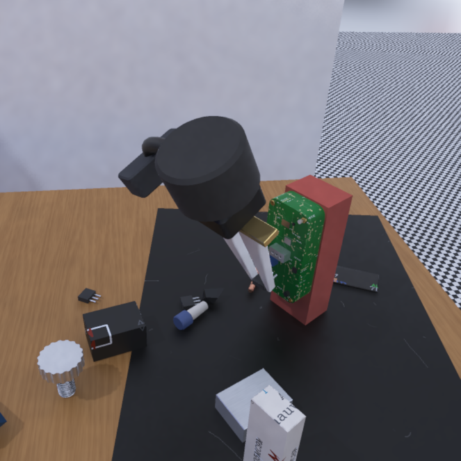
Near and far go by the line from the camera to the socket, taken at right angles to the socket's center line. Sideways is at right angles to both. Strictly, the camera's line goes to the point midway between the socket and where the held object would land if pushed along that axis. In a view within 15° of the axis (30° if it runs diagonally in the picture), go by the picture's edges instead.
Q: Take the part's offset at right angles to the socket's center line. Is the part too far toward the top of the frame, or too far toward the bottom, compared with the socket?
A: Too far toward the bottom

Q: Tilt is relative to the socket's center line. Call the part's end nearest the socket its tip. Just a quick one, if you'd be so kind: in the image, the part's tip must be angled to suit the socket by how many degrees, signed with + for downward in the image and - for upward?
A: +10°

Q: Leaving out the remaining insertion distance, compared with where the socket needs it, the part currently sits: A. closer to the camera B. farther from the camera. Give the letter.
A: B

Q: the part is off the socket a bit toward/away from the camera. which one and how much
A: away, 9 mm
